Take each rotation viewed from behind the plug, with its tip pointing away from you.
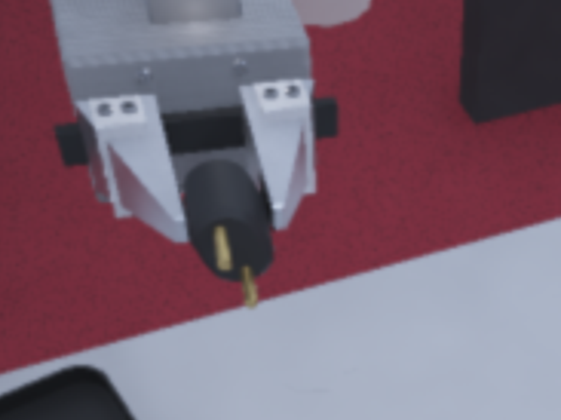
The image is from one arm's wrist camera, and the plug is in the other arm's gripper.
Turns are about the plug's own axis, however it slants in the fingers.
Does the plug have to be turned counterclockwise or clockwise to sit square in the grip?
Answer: counterclockwise
